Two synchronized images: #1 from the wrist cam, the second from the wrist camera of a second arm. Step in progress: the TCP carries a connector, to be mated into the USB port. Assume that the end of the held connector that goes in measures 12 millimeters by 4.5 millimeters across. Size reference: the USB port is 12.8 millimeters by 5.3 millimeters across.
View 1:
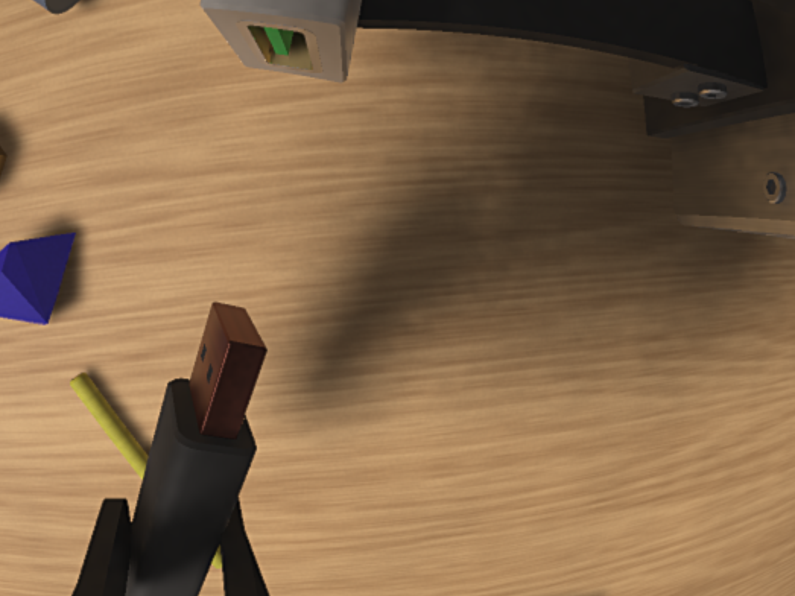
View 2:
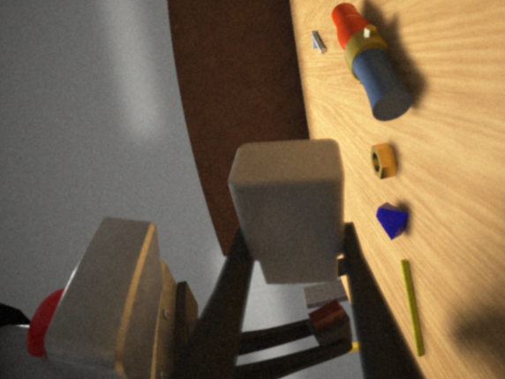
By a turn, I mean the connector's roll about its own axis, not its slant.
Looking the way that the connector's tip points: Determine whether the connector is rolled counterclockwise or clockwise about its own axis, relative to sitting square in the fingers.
Clockwise
